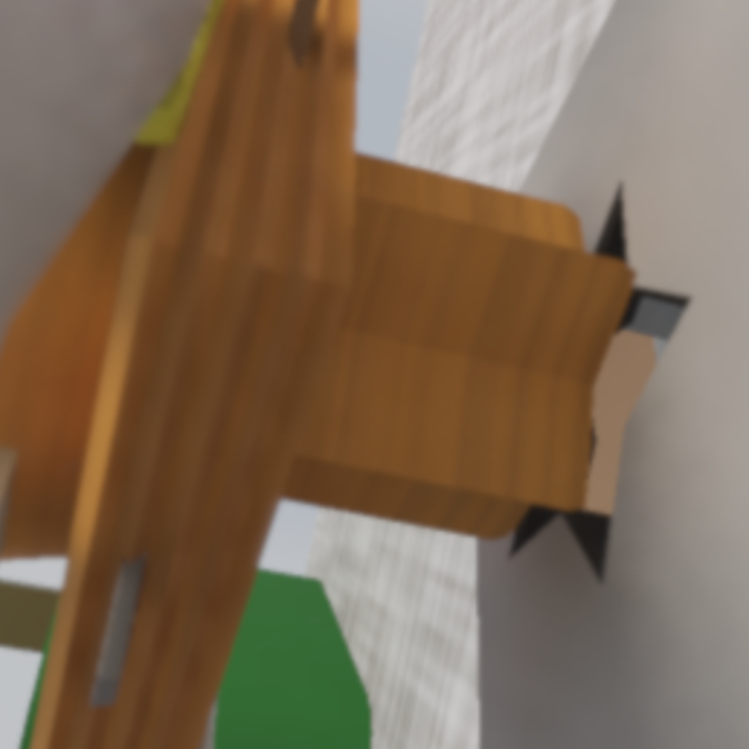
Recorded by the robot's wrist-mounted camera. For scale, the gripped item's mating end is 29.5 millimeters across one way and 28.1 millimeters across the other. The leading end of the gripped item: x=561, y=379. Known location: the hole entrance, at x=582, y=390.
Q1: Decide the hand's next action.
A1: Twist the gripped item 11 degrees clockwise, as seen from its tail end. Then guide it straight in.
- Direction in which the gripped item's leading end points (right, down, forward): [0.95, 0.22, 0.20]
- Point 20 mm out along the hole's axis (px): x=349, y=336
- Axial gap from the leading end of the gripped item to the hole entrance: 2.0 mm
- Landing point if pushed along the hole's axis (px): x=583, y=384
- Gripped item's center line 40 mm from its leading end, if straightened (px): x=66, y=263
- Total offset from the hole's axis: 0.5 mm
